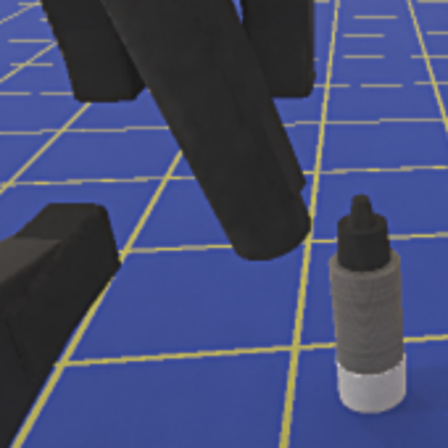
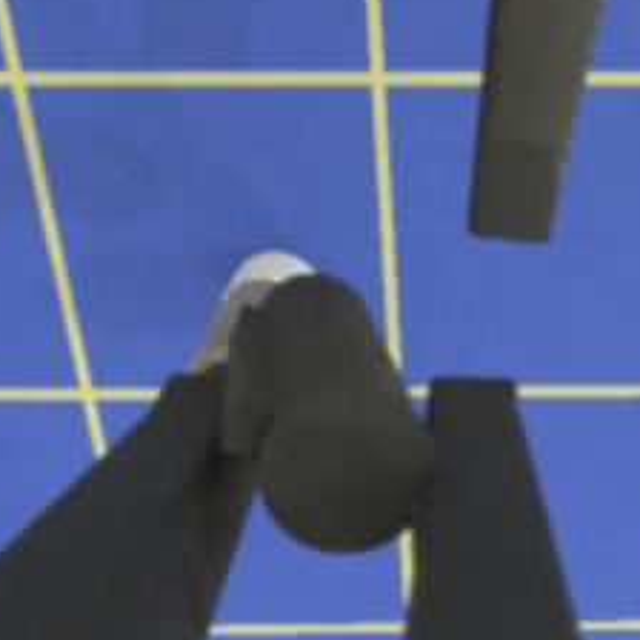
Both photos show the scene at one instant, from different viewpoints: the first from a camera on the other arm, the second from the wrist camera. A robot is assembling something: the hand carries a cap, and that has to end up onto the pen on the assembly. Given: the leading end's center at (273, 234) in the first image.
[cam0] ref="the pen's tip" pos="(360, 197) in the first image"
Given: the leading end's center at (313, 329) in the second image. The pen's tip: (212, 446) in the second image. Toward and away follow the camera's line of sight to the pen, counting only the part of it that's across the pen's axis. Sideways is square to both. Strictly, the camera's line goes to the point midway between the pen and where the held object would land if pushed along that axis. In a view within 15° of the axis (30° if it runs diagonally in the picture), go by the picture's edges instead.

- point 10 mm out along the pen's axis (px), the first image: (357, 145)
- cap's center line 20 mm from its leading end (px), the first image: (223, 128)
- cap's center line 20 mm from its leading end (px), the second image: (325, 379)
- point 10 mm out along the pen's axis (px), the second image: (192, 494)
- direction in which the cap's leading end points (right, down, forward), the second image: [-0.24, -0.31, 0.92]
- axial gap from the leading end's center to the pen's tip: 2 mm
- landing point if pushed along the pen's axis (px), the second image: (316, 322)
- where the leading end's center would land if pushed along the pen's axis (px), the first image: (274, 245)
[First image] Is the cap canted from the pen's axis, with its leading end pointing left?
no
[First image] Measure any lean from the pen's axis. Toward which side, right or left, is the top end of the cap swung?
left
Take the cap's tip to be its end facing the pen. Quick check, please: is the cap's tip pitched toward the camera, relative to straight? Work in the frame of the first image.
No
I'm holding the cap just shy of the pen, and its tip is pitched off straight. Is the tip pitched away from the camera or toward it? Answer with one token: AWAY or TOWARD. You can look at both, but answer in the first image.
AWAY
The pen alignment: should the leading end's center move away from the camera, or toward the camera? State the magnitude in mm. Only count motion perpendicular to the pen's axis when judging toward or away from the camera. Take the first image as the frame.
15 mm away
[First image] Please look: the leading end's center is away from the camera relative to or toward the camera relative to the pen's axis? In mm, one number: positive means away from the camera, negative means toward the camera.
-15
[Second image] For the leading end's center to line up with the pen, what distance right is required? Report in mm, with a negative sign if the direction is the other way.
-6
